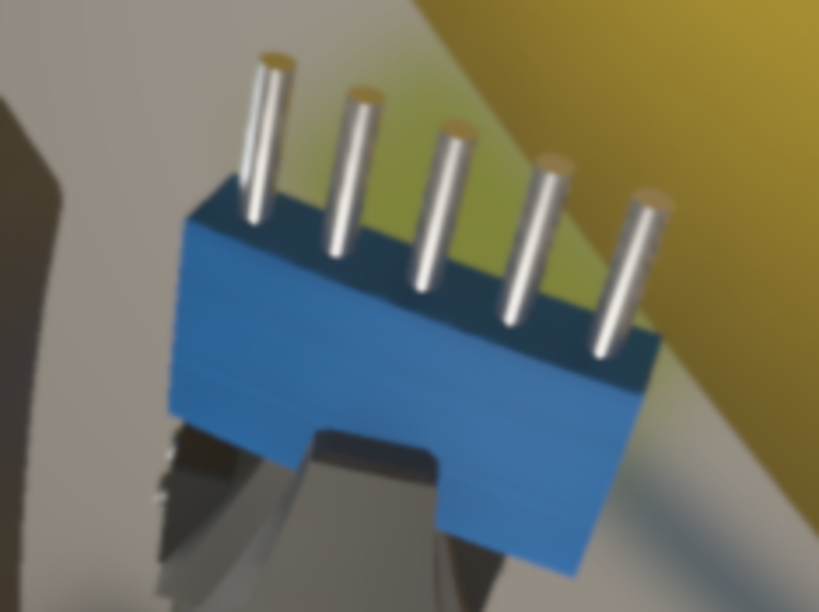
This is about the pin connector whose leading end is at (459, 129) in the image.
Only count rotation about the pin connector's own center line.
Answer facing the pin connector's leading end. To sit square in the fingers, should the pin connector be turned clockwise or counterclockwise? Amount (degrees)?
counterclockwise, 17.3°

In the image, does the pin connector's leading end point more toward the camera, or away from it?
toward

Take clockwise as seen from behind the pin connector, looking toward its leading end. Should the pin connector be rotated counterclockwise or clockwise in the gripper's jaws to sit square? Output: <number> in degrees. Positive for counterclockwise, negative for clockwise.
-17.3
